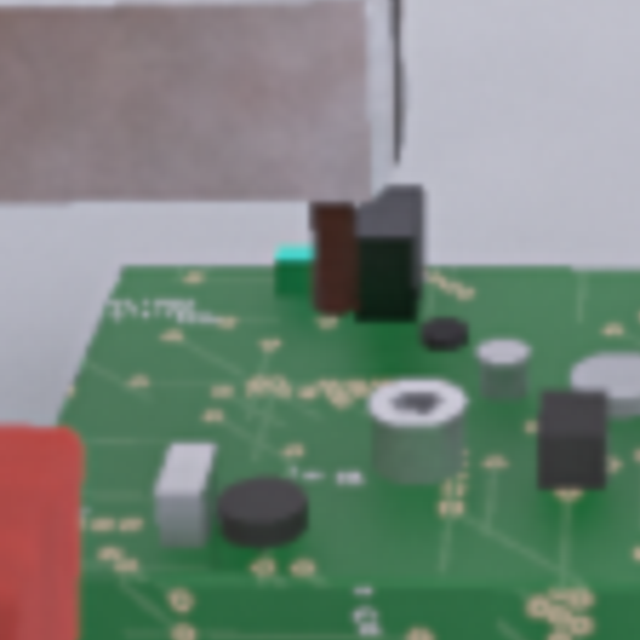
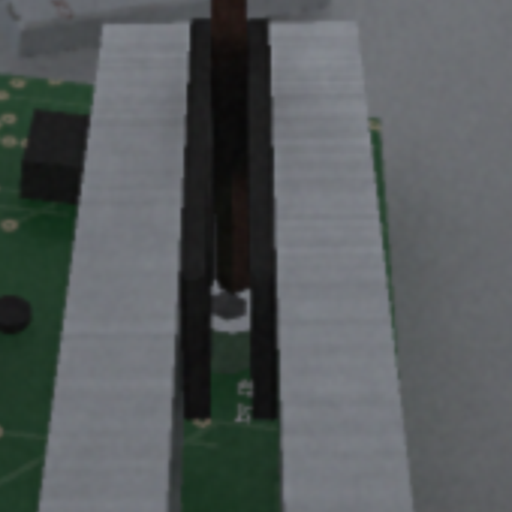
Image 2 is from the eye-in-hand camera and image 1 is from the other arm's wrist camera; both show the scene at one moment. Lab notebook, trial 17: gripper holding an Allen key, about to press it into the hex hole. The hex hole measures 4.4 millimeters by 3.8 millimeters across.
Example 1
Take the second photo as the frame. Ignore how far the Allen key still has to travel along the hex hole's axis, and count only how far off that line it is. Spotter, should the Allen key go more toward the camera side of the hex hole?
No

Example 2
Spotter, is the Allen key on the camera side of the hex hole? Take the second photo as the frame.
Yes

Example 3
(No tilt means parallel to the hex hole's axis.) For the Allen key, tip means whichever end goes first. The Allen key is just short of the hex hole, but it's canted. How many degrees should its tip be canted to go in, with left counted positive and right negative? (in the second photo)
+8°
